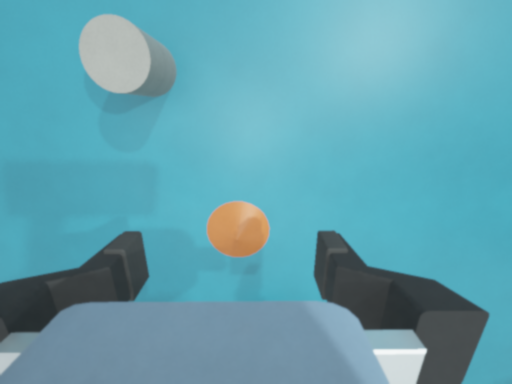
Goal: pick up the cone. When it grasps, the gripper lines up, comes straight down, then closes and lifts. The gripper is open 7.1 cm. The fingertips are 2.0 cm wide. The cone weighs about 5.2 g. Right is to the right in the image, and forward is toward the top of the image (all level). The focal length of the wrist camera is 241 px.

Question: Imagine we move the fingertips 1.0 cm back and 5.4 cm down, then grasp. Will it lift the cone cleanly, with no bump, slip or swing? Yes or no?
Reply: No
